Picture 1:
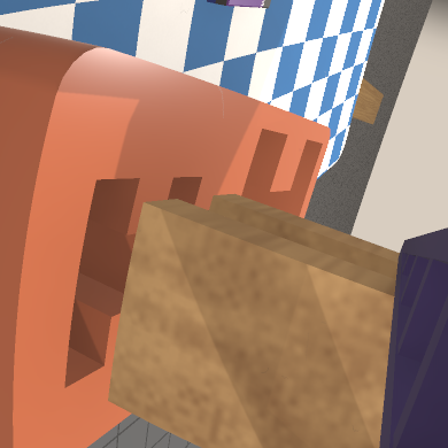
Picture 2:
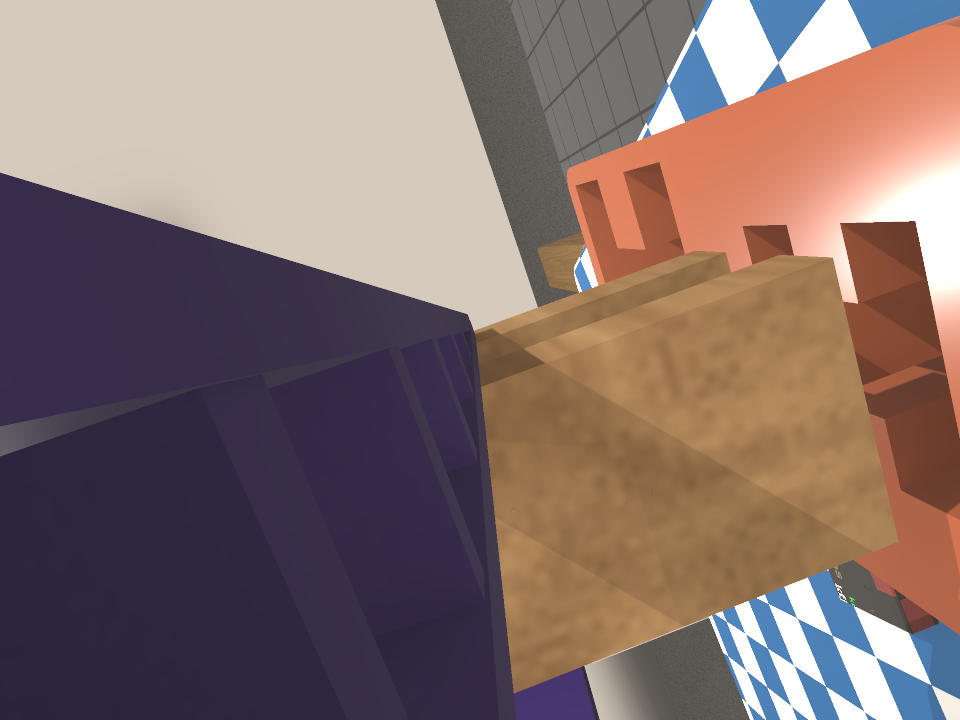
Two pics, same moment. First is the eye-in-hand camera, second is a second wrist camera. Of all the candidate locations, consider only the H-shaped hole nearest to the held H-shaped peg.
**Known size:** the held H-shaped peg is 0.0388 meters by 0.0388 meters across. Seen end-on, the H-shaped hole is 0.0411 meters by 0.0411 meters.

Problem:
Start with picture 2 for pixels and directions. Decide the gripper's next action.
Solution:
It's lined up and straight, so push it straight in.
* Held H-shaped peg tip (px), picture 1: (174, 286)
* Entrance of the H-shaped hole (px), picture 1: (135, 271)
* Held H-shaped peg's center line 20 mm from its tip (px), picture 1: (258, 322)
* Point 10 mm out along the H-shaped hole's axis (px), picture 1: (174, 288)
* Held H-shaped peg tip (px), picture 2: (781, 375)
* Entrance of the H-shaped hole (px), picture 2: (842, 354)
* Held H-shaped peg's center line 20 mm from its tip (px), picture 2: (660, 421)
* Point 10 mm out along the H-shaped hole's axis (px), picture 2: (782, 377)
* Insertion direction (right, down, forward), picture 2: [0.94, -0.34, 0.05]
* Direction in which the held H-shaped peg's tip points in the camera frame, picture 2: [0.94, -0.34, 0.05]
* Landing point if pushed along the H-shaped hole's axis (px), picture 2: (839, 353)
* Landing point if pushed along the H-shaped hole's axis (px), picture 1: (137, 271)
